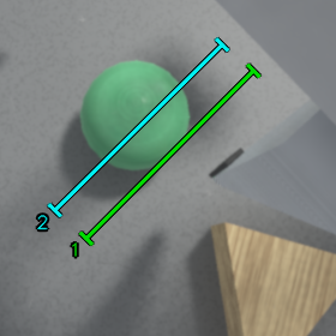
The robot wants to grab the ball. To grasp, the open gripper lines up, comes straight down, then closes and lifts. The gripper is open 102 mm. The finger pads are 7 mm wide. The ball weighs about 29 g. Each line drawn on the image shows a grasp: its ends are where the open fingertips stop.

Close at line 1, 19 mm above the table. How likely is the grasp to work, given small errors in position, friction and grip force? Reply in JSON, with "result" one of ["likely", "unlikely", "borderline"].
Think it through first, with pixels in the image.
Open fingertips: (86, 238) and (253, 70)
Way in: clear.
The fingers overlap it by 17 mm from their tips.
They only catch its edge, so the first finger pushes it aside.
Answer: {"result": "unlikely"}
